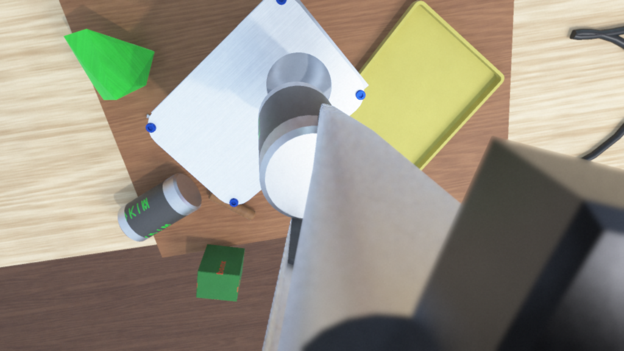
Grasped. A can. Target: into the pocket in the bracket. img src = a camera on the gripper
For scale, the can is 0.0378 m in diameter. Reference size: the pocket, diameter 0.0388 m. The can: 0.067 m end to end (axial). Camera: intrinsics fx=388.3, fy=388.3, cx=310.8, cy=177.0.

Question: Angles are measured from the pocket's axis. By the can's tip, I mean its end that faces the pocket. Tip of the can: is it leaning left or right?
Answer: Left.
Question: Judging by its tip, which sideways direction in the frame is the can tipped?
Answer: Left
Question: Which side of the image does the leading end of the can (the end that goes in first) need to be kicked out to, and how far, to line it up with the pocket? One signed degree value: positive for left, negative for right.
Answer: -5°
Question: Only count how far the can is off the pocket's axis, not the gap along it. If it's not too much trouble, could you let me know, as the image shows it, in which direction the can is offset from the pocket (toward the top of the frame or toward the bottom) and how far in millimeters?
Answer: Toward the bottom of the frame, 8 mm
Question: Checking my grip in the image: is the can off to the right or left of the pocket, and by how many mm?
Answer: Left, 2 mm
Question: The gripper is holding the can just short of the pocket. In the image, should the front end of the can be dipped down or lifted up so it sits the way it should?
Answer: down
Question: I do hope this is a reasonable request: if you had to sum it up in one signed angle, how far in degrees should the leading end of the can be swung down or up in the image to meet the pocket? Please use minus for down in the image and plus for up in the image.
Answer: -3°
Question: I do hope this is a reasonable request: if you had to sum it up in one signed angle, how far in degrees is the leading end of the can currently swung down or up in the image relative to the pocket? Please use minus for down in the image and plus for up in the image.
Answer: +3°
